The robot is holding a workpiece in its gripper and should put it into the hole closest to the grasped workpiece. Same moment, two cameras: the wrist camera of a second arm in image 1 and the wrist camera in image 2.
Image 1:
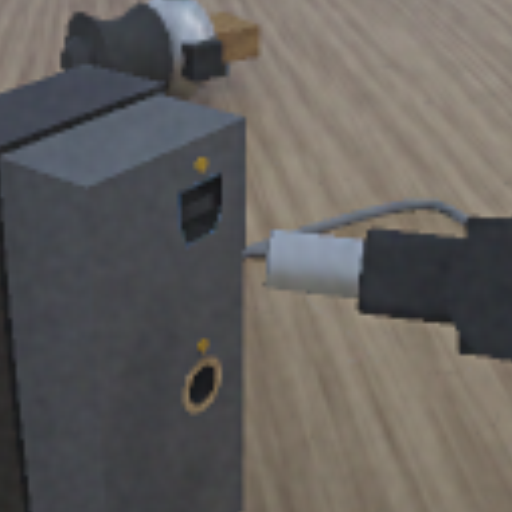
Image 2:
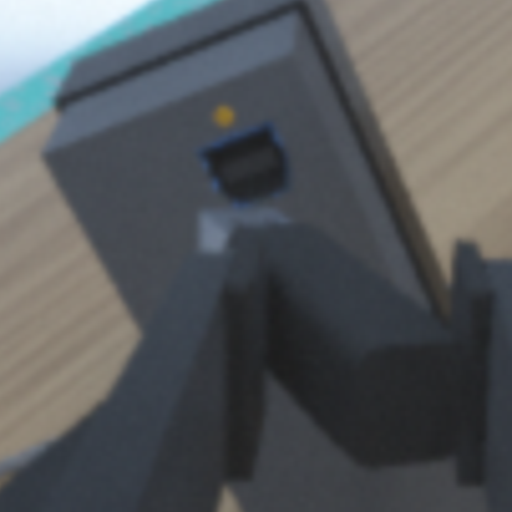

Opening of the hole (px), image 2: (249, 167)
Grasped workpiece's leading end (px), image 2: (236, 242)
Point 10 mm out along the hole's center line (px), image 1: (261, 230)
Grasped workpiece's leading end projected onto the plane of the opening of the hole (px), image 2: (245, 193)
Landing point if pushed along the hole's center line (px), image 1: (192, 232)
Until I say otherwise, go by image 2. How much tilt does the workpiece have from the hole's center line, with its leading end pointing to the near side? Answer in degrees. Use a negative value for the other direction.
-13.4
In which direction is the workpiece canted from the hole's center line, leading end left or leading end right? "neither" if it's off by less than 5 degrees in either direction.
Left
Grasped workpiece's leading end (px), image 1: (271, 259)
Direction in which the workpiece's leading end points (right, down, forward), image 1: [-0.98, -0.11, 0.18]
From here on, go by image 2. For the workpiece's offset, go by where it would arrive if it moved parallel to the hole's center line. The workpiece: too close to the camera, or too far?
Too far
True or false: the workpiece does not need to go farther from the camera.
True
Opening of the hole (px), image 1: (200, 210)
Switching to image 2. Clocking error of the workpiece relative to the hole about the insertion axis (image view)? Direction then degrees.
CW 28.4 deg
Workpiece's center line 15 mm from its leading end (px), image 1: (388, 273)
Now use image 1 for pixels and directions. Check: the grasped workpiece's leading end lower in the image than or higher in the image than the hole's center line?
Lower
